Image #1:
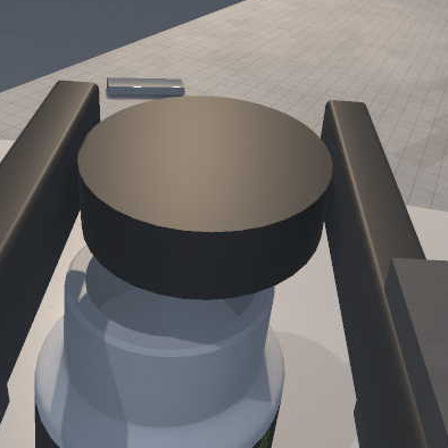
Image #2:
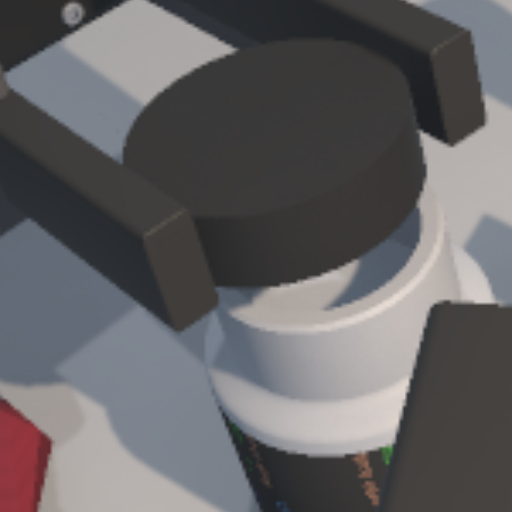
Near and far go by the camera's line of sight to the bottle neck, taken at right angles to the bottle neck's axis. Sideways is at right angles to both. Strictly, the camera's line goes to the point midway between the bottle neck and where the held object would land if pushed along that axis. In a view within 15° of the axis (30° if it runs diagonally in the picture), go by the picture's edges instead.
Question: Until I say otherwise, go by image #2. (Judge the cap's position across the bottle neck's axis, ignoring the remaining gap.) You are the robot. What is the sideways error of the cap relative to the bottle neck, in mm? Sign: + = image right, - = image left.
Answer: -3.9 mm
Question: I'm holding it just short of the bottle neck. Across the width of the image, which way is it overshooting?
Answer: To the left.
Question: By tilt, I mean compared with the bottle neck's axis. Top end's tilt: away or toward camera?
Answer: away
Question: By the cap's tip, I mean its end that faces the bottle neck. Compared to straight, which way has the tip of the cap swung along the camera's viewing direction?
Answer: Toward the camera
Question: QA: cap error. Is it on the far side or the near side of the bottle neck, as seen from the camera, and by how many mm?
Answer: Near side, 3.5 mm
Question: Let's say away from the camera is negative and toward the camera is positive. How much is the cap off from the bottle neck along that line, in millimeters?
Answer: +3.5 mm
